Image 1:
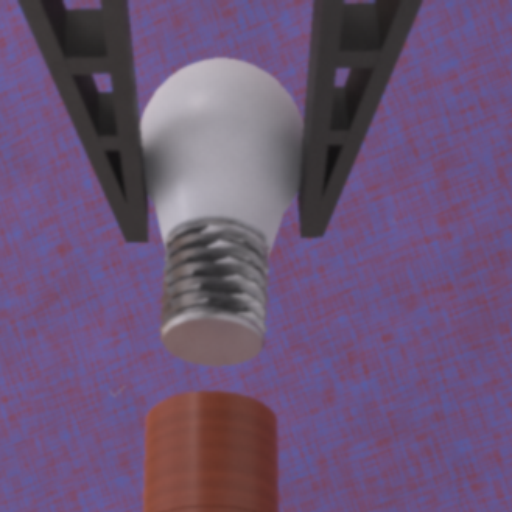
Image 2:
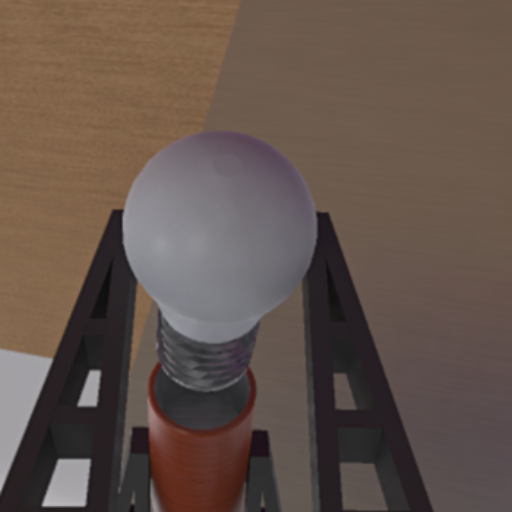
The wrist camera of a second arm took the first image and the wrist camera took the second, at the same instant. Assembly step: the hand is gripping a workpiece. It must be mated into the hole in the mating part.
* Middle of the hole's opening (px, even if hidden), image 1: [211, 421]
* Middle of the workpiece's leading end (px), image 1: [212, 343]
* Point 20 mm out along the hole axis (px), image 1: [212, 307]
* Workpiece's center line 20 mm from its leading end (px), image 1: [218, 231]
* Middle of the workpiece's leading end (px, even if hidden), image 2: [204, 350]
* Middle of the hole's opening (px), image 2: [202, 387]
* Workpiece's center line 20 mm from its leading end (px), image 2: [212, 286]
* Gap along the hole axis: 13.2 mm
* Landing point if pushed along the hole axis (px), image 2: [202, 390]
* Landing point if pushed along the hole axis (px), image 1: [212, 419]
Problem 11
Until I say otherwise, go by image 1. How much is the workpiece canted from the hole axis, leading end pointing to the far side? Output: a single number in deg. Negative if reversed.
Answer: 3
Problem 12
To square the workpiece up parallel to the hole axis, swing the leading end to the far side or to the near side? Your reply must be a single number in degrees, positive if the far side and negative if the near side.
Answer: -3
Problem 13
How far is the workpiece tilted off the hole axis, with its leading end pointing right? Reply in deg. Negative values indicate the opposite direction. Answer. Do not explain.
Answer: -2
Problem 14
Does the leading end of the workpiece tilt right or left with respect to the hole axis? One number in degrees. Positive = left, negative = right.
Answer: 2
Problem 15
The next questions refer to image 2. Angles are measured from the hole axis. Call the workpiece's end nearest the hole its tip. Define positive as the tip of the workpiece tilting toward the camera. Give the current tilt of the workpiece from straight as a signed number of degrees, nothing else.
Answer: -3
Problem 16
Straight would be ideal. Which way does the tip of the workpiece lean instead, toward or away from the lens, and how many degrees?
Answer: Away from the lens, 3°
